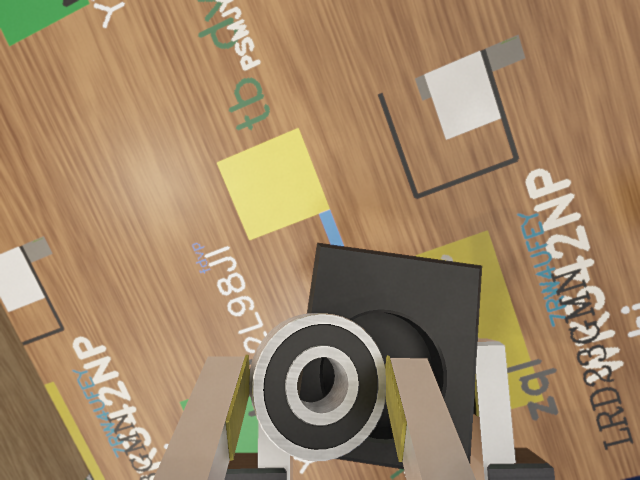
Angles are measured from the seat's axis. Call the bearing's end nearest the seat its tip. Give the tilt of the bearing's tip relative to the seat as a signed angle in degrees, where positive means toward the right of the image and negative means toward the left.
-15°
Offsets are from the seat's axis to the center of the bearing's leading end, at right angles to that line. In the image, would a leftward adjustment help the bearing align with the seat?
No
